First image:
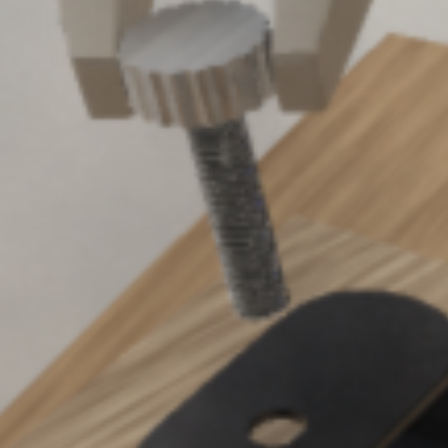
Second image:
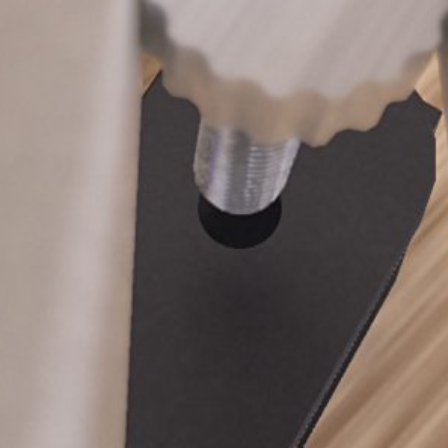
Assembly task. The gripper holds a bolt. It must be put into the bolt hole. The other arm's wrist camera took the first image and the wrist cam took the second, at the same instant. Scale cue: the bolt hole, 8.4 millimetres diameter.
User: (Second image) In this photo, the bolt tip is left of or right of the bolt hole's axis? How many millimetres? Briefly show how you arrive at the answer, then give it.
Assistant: Tip at (240, 170), bolt hole at (239, 206)
Gap along the axis ≈ 19.6 mm
Pushed straight in, it lands at (239, 233)
Its miss has a component of 0.2 px left
Scale that way ≈ 10.18 px/mm
Offset = 0.2 / 10.18 = 0.0 mm
Final answer: 0.0 mm
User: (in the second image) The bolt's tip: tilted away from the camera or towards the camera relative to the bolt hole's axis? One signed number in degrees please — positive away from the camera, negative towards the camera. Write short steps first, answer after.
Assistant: If it were straight, the bolt would be seen about 18° from end-on
It's seen about 18° from end-on
Its tail end leans 18 - 18 = 0°
Final answer: 0
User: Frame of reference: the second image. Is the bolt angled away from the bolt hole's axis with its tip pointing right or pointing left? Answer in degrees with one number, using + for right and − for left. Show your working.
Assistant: Tip at (240, 170)
30 mm back along its center line: (278, 27)
If it were straight, that would be at (241, 25)
The difference has a component of 36.8 px right
At about 15.28 px/mm, that's 36.8 / 15.28 = 2.4 mm
Its tail end leans asin(2.4 / 30) = 5° that way, so its tip points left
Final answer: -5
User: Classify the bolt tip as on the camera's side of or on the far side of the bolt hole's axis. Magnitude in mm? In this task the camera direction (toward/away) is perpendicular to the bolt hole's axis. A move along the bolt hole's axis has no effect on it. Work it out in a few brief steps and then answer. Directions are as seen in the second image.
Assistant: The second image: tip at (240, 170), bolt hole at (239, 206)
The first image: tip at (262, 306), bolt hole at (276, 426)
Let g be the gap along the axis, d the offset away from the second image's camera, and s the offset to the right in the second image
s ≈ 0.0 mm
In the second image it looks 3.0 mm out along the axis: 0.28 g + 0.96 d = 3.0
In the first image it looks 16.9 mm out along the axis: 0.78 g - 0.62 d + 0.12 s = 16.9
Solving: g = 19.6 mm, d = -2.6 mm
Final answer: 2.6 mm to the camera's side
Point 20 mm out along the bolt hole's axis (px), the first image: (259, 315)
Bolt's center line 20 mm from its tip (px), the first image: (231, 184)
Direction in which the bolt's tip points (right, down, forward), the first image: [0.08, 0.76, 0.65]
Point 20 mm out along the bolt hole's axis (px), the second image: (240, 138)
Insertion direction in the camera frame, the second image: [0.00, 0.50, 0.87]
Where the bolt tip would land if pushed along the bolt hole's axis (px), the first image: (278, 414)
